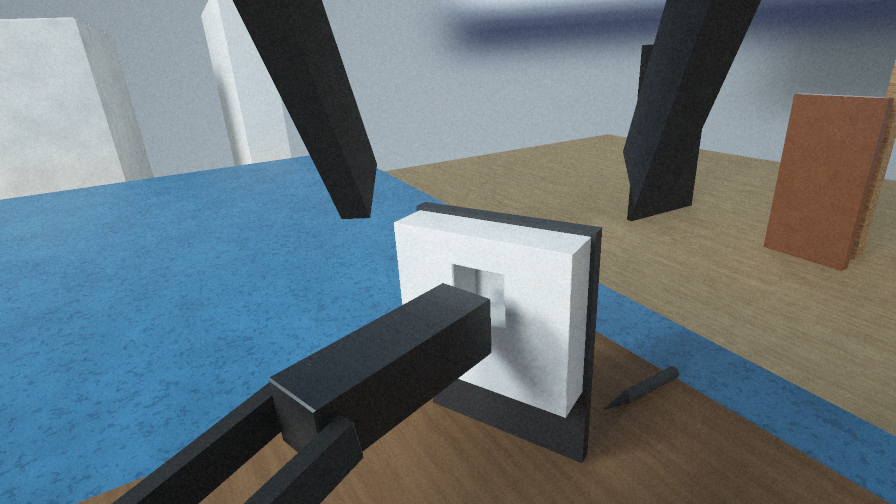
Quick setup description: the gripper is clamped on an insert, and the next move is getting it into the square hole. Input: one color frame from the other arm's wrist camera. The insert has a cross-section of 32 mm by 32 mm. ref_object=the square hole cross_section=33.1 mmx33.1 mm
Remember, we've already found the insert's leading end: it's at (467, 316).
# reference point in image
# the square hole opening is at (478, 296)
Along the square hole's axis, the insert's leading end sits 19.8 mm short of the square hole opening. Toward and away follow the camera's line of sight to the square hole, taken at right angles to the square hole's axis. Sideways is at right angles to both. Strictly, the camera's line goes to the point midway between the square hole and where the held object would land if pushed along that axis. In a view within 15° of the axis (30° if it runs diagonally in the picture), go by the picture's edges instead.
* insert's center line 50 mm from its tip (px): (400, 360)
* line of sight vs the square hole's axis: 41°
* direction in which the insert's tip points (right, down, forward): [0.66, -0.32, 0.68]
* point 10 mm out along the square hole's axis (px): (469, 303)
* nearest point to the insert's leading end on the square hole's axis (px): (459, 311)
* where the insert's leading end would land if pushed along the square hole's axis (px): (486, 301)

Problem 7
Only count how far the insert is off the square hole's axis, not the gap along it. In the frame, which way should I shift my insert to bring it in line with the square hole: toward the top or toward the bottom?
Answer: top

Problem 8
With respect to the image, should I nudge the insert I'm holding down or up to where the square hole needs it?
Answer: up

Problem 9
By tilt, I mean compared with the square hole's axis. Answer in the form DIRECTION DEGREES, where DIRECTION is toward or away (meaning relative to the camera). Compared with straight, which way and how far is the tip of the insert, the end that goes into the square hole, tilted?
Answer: toward 5

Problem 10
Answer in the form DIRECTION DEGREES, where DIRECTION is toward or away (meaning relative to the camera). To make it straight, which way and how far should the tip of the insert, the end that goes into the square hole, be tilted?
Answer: away 5

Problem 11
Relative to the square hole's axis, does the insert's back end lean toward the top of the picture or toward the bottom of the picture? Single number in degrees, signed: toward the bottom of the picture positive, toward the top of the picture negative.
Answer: -5

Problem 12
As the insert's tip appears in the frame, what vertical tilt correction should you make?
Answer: Tip tilted up

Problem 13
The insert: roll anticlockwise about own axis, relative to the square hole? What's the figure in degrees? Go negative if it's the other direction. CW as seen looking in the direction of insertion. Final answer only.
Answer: 0

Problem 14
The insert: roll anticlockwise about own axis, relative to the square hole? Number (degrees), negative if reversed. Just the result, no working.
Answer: 0

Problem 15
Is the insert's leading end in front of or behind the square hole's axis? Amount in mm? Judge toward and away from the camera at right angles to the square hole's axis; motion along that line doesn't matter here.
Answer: in front, 2.5 mm

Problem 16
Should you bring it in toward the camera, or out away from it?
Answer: Out away from it
